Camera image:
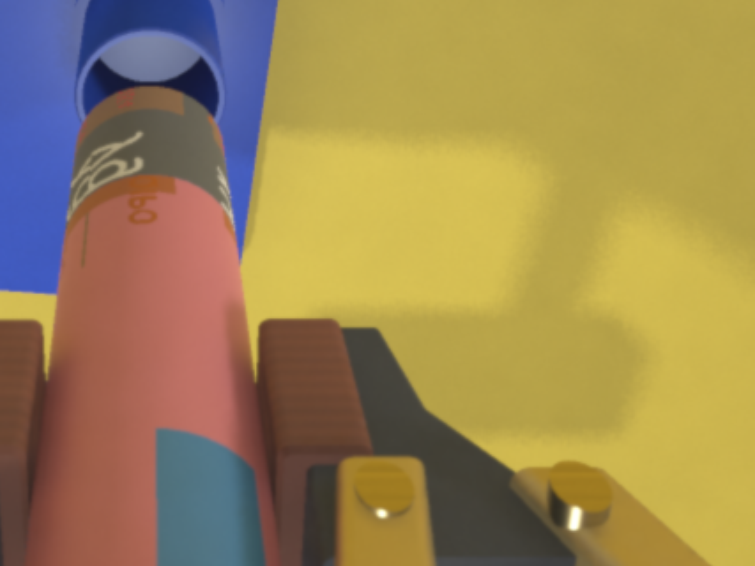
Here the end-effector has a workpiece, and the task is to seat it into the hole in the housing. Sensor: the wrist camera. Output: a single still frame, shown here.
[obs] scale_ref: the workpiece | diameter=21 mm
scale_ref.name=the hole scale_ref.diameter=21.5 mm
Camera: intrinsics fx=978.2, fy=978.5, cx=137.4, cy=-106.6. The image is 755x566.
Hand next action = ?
It's lined up and straight, so push it straight in.
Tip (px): (149, 151)
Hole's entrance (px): (150, 98)
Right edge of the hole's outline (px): (219, 97)
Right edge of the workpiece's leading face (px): (223, 150)
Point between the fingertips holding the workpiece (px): (150, 385)
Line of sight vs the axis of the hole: 30°
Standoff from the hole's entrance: 14.9 mm
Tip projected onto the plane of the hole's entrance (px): (149, 98)
